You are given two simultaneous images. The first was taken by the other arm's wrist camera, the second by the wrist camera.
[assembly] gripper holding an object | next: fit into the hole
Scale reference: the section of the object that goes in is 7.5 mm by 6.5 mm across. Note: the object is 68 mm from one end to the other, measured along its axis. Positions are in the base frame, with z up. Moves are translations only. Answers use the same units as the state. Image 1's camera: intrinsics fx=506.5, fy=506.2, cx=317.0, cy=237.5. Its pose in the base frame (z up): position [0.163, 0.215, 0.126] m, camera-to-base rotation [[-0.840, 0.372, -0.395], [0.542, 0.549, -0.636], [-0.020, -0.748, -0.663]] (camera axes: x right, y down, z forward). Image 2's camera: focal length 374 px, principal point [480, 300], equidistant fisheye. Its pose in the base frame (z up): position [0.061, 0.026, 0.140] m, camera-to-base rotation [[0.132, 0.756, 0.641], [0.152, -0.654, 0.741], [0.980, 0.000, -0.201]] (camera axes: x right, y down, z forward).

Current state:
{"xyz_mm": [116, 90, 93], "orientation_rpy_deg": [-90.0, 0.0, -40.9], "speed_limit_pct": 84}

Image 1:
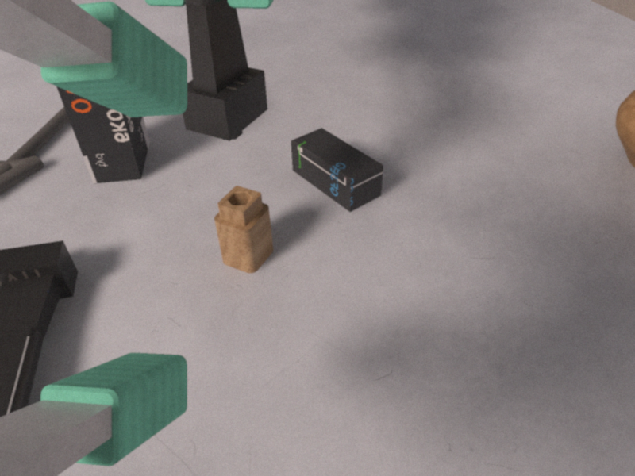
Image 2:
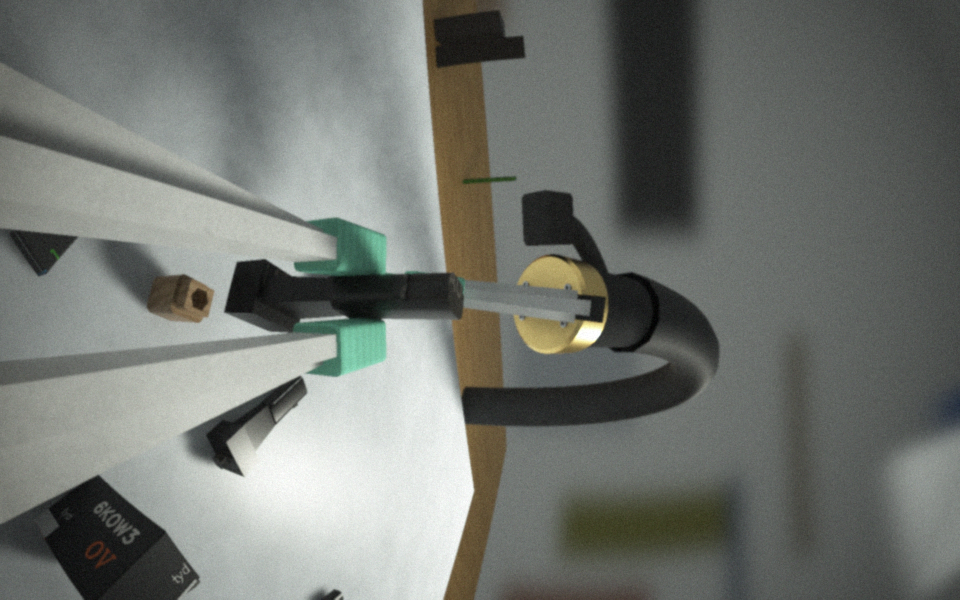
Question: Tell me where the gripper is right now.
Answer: [116, 90, 93]

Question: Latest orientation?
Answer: [-90.0, 0.0, -40.9]

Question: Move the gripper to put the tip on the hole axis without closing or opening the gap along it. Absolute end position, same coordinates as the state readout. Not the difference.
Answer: [116, 90, 93]
